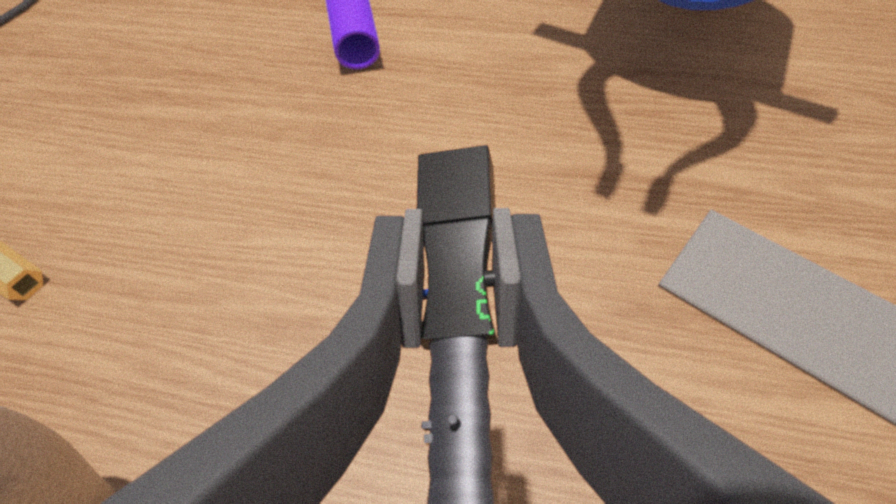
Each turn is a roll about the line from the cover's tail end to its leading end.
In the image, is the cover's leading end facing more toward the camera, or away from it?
away
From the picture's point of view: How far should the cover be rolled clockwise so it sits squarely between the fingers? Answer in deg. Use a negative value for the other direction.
11.2
